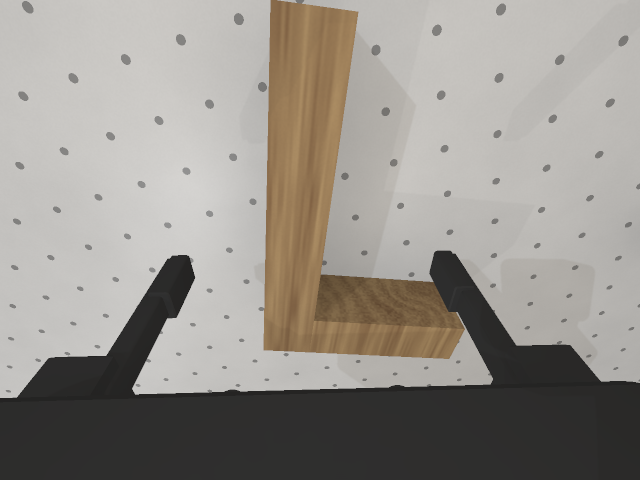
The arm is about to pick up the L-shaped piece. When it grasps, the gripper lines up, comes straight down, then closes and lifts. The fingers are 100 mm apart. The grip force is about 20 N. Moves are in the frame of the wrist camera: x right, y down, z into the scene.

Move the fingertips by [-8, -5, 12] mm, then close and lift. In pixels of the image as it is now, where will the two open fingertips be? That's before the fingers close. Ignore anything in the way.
[185, 254] and [404, 250]

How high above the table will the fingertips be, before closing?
19 mm

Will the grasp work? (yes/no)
yes
